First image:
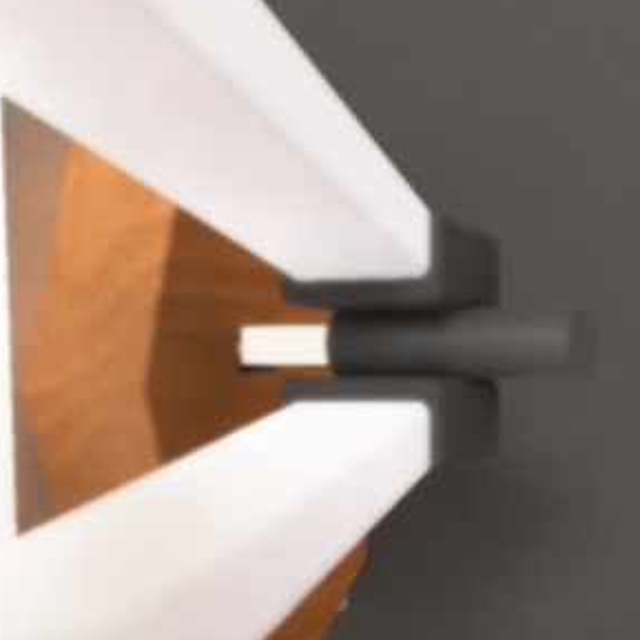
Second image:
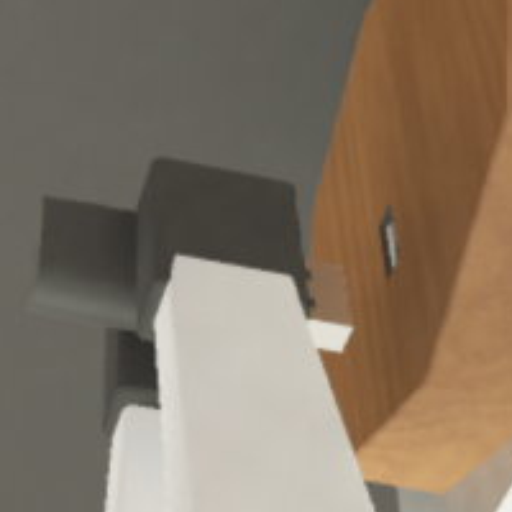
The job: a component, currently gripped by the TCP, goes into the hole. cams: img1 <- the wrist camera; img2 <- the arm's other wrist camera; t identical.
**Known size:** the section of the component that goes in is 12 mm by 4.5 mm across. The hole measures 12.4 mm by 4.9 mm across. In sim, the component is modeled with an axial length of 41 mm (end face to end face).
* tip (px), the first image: (263, 346)
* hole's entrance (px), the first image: (257, 354)
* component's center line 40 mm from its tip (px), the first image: (579, 343)
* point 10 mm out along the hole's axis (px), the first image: (326, 352)
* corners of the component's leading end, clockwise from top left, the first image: (240, 326), (283, 330), (283, 365), (240, 364)
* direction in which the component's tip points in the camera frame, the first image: [-0.96, 0.00, 0.29]
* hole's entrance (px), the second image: (388, 241)
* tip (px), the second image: (343, 308)
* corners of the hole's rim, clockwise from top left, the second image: (390, 200), (398, 256), (386, 283), (378, 227)
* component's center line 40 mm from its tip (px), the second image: (39, 252)
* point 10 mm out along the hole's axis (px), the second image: (319, 227)
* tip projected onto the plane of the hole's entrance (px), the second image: (397, 319)
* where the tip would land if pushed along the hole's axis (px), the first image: (208, 348)

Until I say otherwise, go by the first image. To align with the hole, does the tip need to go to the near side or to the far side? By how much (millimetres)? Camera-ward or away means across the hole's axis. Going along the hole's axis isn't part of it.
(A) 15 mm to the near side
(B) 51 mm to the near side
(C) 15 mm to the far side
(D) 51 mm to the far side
C

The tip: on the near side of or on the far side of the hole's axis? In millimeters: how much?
near side, 15 mm

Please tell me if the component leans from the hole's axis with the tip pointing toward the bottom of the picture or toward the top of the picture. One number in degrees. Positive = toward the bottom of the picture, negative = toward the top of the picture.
-1

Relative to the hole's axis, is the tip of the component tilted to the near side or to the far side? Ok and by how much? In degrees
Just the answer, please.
far side, 3°

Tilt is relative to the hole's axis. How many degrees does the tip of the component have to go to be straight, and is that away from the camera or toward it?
3°, toward the camera

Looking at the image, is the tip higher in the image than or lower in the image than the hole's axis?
higher

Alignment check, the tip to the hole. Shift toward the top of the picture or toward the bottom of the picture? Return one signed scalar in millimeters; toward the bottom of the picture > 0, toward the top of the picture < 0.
1
